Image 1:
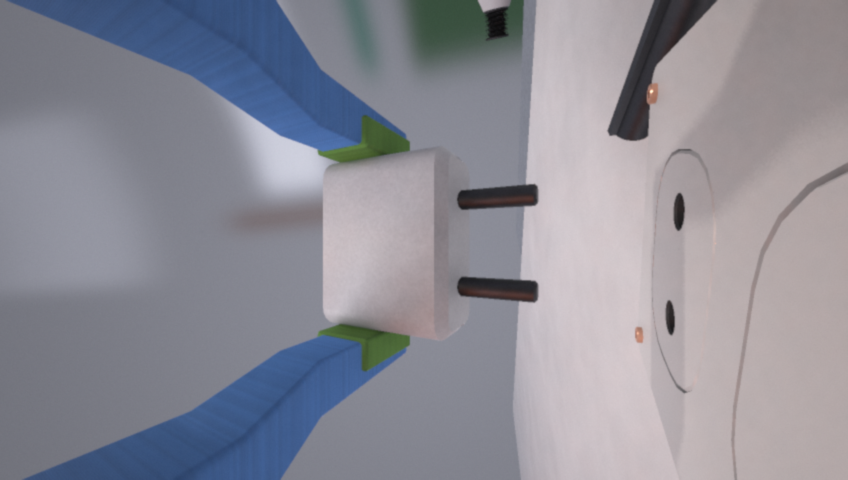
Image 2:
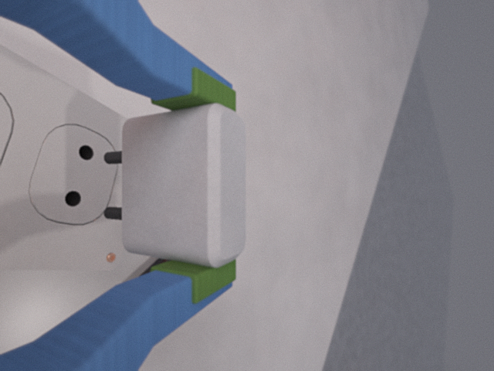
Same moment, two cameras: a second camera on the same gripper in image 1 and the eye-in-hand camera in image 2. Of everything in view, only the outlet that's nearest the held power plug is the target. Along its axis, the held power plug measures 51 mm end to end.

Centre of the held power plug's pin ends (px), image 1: (537, 243)
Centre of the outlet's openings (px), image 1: (674, 267)
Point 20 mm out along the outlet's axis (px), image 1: (546, 263)
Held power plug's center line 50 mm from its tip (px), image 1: (343, 243)
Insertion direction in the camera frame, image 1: [0.88, 0.00, -0.47]
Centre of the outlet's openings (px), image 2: (79, 175)
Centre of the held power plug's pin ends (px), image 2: (108, 185)
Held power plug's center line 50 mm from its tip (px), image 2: (231, 185)
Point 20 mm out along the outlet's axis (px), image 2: (113, 174)
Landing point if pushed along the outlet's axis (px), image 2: (72, 185)
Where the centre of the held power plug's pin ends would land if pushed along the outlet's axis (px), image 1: (679, 243)
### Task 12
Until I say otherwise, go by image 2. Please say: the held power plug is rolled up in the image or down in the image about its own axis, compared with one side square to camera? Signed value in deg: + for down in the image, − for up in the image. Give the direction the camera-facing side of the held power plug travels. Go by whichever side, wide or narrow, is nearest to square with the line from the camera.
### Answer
0
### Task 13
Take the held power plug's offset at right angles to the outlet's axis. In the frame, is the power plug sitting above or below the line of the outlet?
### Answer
Below
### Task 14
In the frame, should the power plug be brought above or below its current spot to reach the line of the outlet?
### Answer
Above
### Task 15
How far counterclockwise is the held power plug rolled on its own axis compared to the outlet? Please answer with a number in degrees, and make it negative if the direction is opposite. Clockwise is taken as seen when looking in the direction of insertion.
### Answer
16
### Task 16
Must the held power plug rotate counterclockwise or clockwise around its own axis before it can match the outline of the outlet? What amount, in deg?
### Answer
Clockwise, 16°
